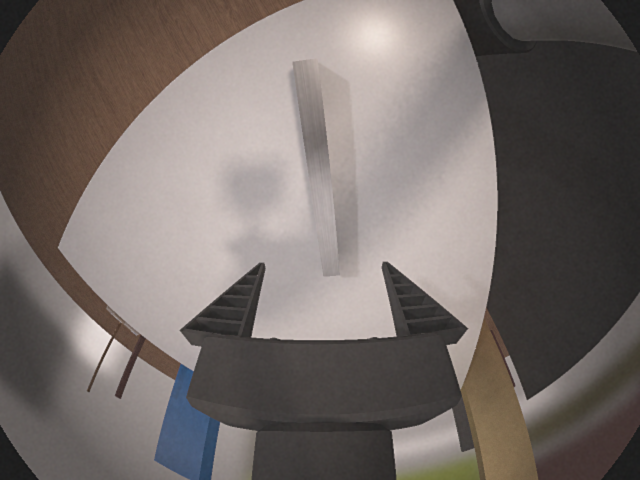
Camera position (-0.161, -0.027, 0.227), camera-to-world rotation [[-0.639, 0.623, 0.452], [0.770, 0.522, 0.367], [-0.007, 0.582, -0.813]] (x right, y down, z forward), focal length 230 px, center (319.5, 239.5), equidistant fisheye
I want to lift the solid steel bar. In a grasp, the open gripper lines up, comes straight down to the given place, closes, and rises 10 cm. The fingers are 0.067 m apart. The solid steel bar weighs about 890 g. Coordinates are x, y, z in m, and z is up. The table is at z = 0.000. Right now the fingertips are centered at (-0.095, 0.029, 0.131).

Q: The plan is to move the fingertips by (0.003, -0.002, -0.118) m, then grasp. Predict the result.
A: It's held firmly, and lifts cleanly.
